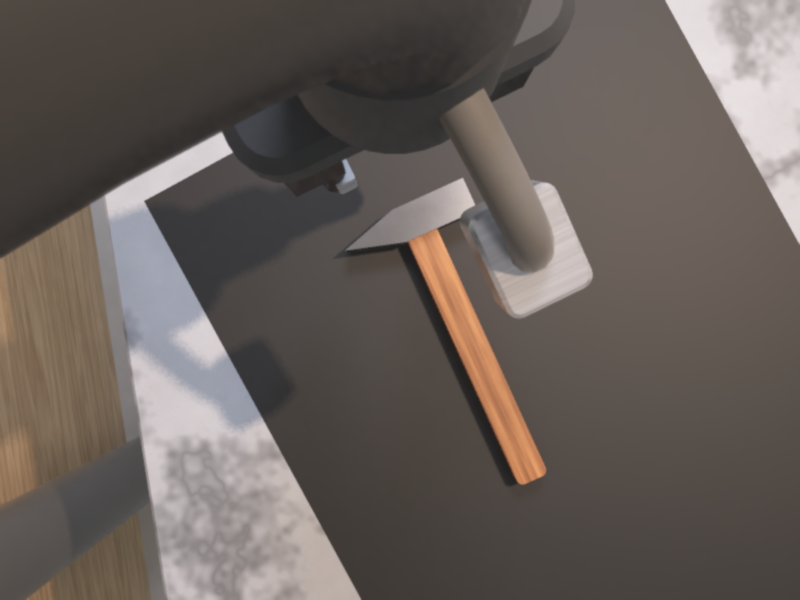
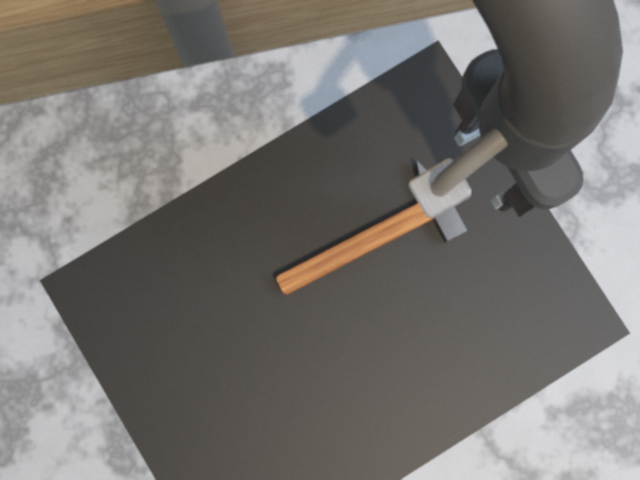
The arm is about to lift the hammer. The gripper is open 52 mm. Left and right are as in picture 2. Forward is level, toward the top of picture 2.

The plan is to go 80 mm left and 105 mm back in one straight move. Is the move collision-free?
Yes.
